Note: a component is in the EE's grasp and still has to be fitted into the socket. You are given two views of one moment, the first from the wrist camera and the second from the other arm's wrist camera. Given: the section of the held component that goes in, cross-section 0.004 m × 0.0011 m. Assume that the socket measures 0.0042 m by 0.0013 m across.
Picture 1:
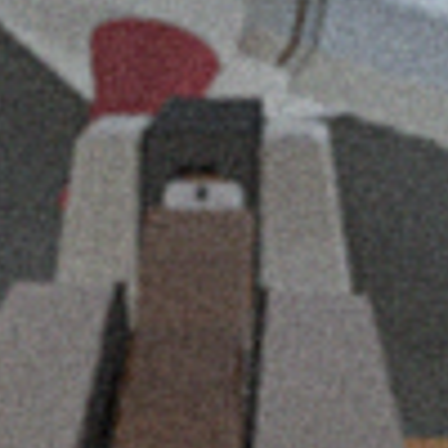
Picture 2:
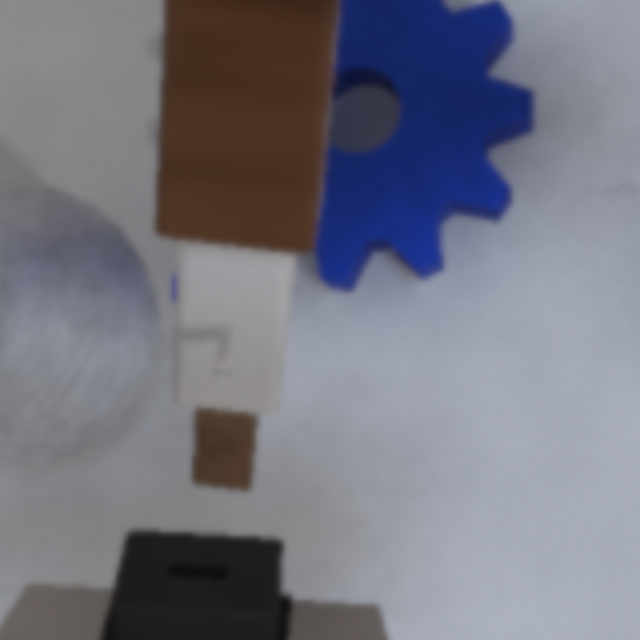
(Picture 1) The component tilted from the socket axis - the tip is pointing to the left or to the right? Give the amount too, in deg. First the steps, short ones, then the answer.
Tip at [205, 182]
50 mm back along its center line: [186, 389]
If it were straight, that would be at [137, 341]
The difference has a component of 47.6 px to the right
At about 15.16 px/mm, that's 47.6 / 15.16 = 3.1 mm
Its back end leans asin(3.1 / 50) = 4° that way, so its tip points to the left
=> Left, 4 degrees
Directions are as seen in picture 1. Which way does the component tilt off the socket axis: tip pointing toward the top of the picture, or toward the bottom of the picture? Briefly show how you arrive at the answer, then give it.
Tip at [205, 182]
50 mm back along its center line: [186, 389]
If it were straight, that would be at [137, 341]
The difference has a component of 48.3 px toward the bottom of the picture
At about 14.48 px/mm, that's 48.3 / 14.48 = 3.3 mm
Its back end leans asin(3.3 / 50) = 4° that way, so its tip points toward the top of the picture
=> Up
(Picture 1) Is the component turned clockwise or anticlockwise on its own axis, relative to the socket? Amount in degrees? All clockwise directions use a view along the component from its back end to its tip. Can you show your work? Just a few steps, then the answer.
Across its tip, its midline runs from [185, 181] to [226, 182]
Matched to the socket, that would run from [185, 182] to [226, 182]
So it's rolled about 1° clockwise
=> Clockwise, 1 degree
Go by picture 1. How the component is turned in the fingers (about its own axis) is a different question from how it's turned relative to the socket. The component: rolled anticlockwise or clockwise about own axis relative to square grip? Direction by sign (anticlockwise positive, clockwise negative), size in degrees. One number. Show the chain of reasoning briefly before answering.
Across its tip, its midline runs from [185, 181] to [226, 182]
Square in the fingers, that would run from [185, 181] to [226, 182]
So it's rolled about 0°
=> 0
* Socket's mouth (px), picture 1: [196, 171]
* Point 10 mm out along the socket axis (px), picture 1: [186, 192]
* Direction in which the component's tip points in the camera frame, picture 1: [-0.02, -0.28, 0.96]
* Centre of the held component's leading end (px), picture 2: [221, 483]
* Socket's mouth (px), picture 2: [198, 569]
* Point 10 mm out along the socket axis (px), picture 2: [196, 458]
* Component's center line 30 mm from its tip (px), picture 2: [251, 62]
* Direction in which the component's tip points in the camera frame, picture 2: [-0.09, 0.72, 0.69]
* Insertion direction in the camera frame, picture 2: [-0.03, 0.77, 0.64]
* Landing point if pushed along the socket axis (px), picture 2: [222, 566]
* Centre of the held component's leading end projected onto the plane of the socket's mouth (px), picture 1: [212, 166]
